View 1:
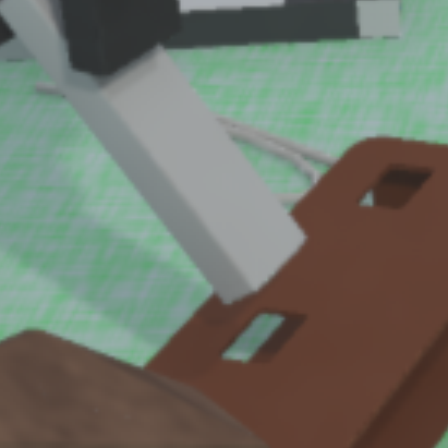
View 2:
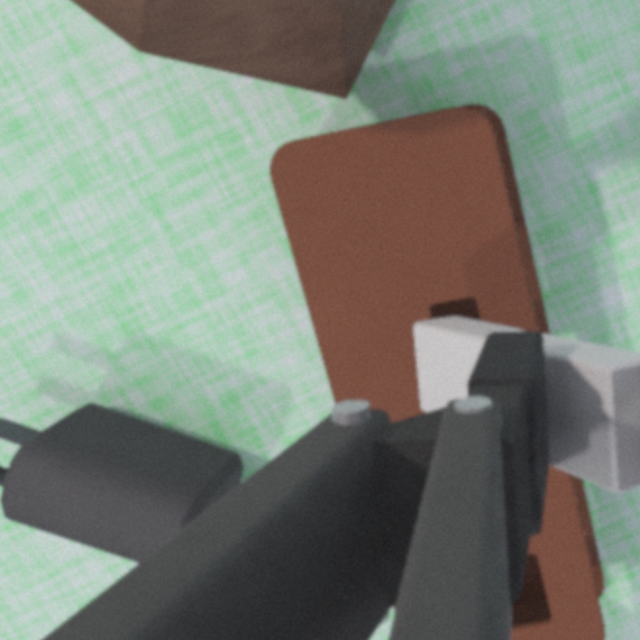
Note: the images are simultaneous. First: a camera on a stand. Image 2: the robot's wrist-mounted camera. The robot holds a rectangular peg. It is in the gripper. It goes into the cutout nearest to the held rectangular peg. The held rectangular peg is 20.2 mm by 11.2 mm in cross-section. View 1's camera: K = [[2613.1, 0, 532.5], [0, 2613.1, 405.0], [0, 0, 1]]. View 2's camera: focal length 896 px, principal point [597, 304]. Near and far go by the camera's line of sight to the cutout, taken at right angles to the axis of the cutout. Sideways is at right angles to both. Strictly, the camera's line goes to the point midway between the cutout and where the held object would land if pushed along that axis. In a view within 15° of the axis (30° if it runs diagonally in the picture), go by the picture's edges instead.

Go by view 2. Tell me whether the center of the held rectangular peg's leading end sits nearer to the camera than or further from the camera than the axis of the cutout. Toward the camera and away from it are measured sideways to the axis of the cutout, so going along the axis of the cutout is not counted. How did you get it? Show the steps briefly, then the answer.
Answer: View 2: tip at [439, 362], cutout at [461, 341]
View 1: tip at [267, 272], cutout at [263, 335]
Let g be the gap along the axis, d the offset away from view 2's camera, and s the offset to the right in view 2
s ≈ -2.1 mm
In view 2 it looks 6.5 mm out along the axis: 0.31 g + 0.95 d + 0.01 s = 6.5
In view 1 it looks 12.7 mm out along the axis: 0.86 g + 0.18 d + 0.48 s = 12.7
Solving: g = 15.6 mm, d = 1.8 mm
Final answer: Further
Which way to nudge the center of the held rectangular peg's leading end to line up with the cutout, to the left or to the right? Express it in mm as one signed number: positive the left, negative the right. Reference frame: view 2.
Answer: -2.1
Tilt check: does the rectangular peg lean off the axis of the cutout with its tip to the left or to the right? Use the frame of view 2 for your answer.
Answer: Left
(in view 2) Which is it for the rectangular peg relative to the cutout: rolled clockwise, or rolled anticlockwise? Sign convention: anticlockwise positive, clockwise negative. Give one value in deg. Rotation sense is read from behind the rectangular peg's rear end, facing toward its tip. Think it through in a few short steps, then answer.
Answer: Across its tip, its midline runs from [435, 321] to [443, 403]
Matched to the cutout, that would run from [429, 323] to [449, 402]
So it's rolled about 10° clockwise
Final answer: -10
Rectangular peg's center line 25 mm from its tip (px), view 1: [193, 176]
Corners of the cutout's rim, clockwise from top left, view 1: [260, 306], [310, 315], [267, 364], [215, 356]
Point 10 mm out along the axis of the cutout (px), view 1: [258, 294]
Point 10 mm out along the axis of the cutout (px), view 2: [455, 353]
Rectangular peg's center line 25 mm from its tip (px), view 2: [490, 378]
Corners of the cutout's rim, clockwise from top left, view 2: [427, 305], [475, 295], [494, 377], [447, 386]
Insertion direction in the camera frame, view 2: [0.00, -0.24, 0.97]
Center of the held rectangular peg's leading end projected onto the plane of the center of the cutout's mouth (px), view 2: [450, 343]
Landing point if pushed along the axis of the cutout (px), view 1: [275, 337]
